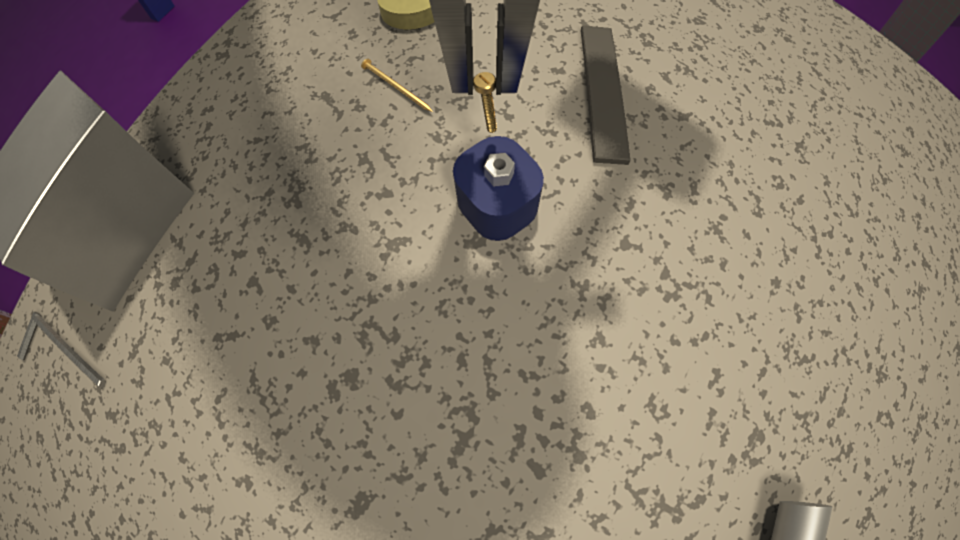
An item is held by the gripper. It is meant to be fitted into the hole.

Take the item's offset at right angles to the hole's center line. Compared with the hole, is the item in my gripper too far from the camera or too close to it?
It's too far from the camera.
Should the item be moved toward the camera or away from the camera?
toward the camera
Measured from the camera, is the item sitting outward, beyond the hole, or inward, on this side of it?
Outward
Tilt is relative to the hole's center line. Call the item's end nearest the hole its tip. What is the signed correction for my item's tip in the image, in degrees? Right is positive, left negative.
-5°
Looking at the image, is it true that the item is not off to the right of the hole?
Yes
